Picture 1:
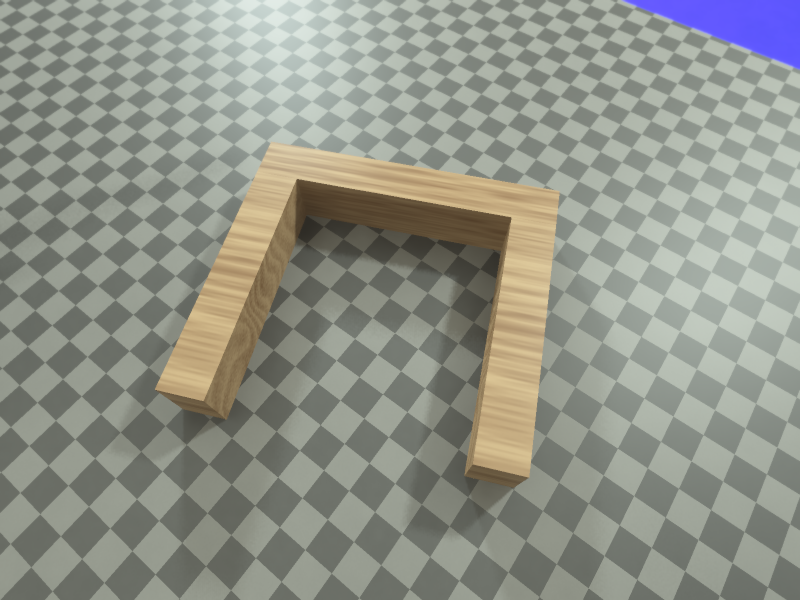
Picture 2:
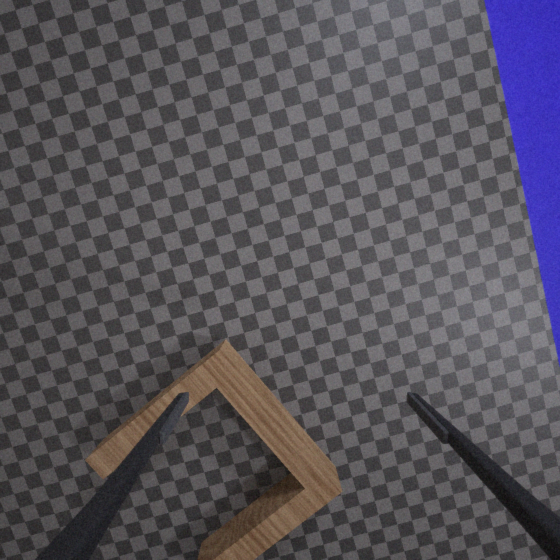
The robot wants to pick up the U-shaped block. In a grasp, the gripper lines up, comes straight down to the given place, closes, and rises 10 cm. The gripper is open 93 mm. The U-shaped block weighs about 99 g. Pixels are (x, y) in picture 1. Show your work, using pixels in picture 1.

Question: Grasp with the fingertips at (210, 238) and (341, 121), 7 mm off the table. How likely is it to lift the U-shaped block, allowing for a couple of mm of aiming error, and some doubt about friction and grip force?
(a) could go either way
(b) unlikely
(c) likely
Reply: Way in: clear.
The fingers overlap it by 19 mm from their tips.
They meet a corner or a slope.
That's too steep for friction to hold.
Answer: b
